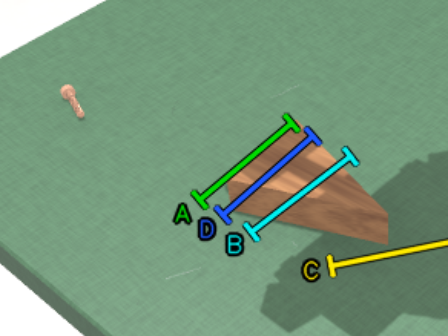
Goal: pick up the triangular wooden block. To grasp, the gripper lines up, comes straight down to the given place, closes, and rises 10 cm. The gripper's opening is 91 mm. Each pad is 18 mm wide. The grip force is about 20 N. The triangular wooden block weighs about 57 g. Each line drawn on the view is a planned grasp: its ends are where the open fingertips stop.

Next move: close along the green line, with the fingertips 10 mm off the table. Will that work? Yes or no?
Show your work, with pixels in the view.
Open fingertips: (199, 199) and (291, 123)
Way in: clear.
Between the pads: nothing. They close 5 mm to the side of it.
Answer: No
